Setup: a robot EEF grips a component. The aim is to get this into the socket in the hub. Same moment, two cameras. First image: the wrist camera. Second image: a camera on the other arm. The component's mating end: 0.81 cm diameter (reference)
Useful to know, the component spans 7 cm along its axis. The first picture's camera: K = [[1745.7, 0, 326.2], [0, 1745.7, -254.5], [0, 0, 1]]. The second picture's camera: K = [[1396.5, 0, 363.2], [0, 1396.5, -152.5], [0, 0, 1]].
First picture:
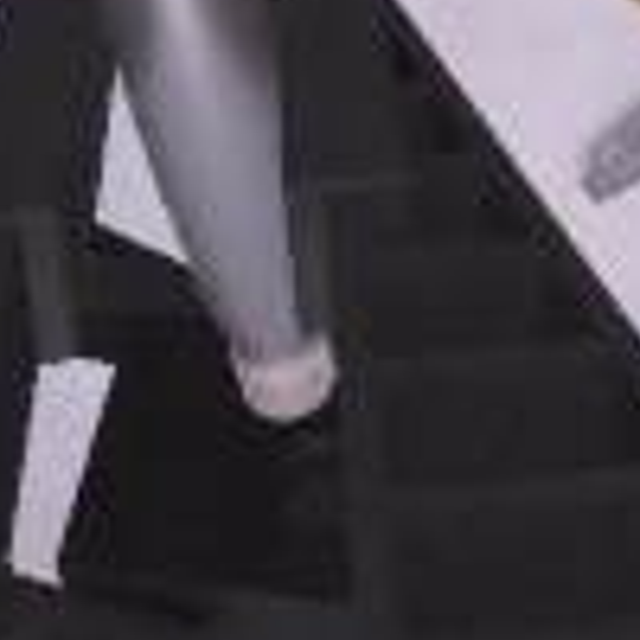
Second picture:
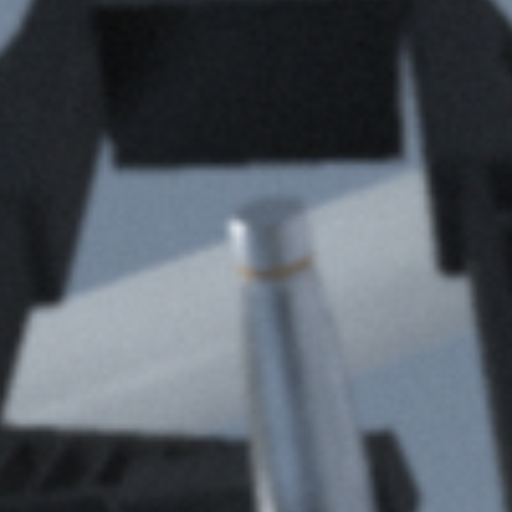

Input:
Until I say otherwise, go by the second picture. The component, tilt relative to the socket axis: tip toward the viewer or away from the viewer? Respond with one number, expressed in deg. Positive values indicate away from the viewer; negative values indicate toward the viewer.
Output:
7

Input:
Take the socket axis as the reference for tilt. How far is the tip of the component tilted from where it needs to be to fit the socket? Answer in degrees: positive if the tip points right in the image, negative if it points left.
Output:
-4°

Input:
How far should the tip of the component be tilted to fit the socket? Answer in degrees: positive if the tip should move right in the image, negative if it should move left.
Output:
+4°

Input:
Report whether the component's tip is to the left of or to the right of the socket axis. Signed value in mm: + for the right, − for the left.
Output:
-0.6

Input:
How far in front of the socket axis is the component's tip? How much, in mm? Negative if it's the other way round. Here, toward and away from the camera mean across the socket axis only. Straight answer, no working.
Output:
1.6

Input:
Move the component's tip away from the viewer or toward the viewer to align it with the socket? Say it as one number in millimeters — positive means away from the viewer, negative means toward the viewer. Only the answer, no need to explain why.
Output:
1.6
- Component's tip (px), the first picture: (289, 380)
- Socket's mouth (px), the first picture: (322, 482)
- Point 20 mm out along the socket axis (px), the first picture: (306, 355)
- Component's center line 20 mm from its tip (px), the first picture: (245, 215)
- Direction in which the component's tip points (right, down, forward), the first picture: [0.16, 0.84, 0.52]
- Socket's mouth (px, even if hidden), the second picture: (260, 61)
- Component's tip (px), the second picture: (268, 211)
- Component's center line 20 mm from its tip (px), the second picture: (296, 384)
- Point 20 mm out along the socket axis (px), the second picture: (276, 231)
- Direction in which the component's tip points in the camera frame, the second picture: [-0.14, -0.98, -0.16]
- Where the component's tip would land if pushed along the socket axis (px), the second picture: (255, 68)
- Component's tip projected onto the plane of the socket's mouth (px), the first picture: (303, 483)

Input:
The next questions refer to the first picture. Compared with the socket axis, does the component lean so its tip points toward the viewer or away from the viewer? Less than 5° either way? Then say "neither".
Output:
Toward

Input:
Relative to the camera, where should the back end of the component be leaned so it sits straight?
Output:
Toward the camera
